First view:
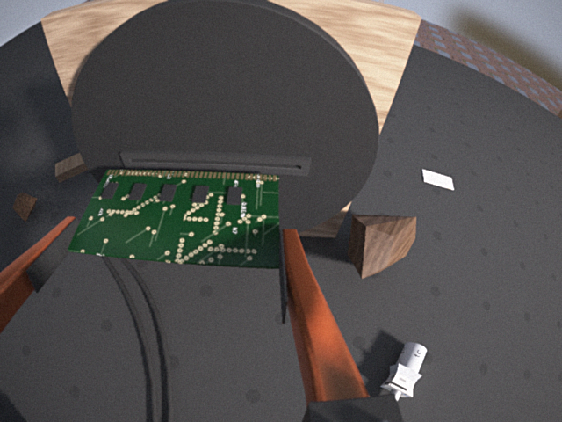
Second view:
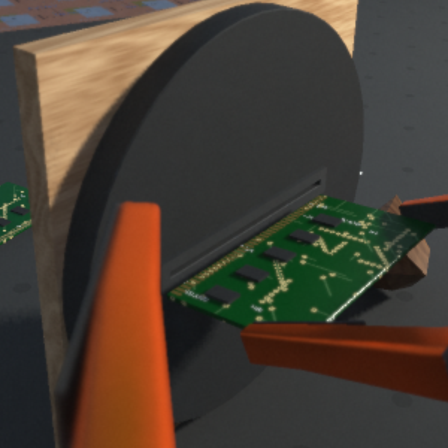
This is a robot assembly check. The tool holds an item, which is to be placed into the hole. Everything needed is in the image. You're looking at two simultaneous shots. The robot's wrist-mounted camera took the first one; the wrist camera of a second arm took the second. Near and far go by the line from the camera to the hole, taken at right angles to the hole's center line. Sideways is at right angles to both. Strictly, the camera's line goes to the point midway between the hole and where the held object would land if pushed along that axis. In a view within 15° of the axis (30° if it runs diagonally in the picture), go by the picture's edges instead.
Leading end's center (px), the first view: (187,172)
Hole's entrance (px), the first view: (211,163)
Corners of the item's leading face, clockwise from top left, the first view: (110,169), (274,174), (274,177), (111,171)
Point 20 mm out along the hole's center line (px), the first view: (203,197)
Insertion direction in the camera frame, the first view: [0.01, -0.81, 0.58]
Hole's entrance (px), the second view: (254,223)
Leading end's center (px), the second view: (252,240)
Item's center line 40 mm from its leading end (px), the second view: (358,273)
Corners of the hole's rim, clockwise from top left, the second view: (174,270), (318,181), (317,186), (174,275)
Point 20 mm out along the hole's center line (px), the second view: (301,243)
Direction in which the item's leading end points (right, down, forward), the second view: [-0.81, -0.20, 0.54]
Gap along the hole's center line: 7.0 mm
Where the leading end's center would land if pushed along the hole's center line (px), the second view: (236,232)
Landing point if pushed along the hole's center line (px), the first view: (190,161)

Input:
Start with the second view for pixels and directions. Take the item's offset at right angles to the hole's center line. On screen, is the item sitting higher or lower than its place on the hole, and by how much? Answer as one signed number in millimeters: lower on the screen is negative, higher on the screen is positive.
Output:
-5.3 mm

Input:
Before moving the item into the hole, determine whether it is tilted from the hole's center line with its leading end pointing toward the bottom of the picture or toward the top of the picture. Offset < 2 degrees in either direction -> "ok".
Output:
Down

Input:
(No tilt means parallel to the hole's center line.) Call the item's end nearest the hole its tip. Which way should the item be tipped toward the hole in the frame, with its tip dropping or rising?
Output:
rising

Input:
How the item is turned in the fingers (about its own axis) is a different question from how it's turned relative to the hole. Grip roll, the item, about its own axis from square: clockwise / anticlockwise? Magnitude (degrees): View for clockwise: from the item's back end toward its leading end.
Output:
Clockwise, 0.3 degrees

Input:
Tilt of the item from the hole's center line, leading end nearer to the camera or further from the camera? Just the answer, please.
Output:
Further

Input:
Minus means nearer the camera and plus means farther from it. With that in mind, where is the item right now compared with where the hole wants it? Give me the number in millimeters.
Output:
-8.3 mm

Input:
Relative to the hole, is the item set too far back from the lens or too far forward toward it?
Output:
Too far forward toward the lens, 8.3 mm.

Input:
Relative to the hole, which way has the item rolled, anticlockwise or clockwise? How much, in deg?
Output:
Clockwise, 0.3 degrees
